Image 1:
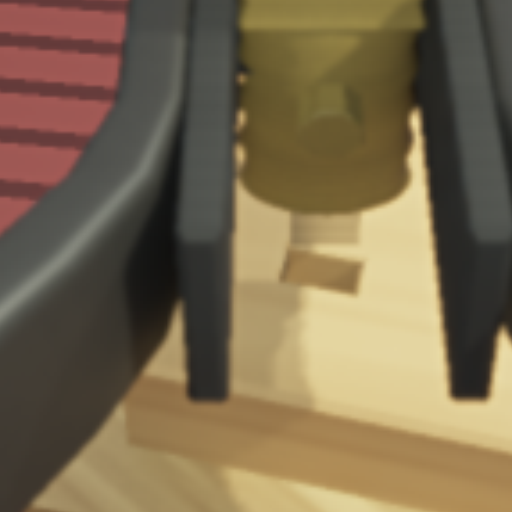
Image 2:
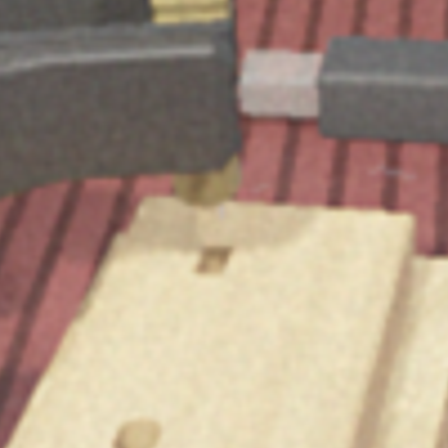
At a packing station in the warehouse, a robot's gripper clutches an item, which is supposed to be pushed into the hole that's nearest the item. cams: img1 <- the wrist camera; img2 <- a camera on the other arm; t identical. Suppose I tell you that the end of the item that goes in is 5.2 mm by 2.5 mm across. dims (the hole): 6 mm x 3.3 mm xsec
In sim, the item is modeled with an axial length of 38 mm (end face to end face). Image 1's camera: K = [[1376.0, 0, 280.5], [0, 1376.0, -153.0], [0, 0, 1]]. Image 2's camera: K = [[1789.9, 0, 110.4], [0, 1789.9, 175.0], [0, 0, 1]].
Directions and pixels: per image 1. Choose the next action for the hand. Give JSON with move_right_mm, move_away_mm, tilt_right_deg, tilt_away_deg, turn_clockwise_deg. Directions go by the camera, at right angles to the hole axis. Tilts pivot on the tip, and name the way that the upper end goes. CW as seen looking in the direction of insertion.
{"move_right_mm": -0.2, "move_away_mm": 0.0, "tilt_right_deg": 0, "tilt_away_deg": 0, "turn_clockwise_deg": 13}
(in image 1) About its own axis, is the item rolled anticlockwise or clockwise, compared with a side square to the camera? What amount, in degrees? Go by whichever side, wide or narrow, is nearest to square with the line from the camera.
Anticlockwise, 3 degrees
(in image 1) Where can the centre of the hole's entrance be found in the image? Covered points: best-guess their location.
[320, 268]
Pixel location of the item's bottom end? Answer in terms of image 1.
[324, 232]
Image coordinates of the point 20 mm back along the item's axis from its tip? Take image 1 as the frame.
[329, 37]
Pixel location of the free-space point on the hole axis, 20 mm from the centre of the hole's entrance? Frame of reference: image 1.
[325, 82]
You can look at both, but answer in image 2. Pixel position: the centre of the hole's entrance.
[213, 258]
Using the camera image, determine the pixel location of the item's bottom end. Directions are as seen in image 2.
[210, 228]
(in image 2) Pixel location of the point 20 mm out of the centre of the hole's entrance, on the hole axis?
[201, 103]
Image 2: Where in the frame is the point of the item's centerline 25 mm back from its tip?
[194, 26]
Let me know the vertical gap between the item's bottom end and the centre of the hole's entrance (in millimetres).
4.2 mm
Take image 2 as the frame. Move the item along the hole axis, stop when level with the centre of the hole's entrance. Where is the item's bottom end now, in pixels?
[213, 259]
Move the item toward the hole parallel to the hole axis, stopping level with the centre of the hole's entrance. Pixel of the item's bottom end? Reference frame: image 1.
[323, 269]
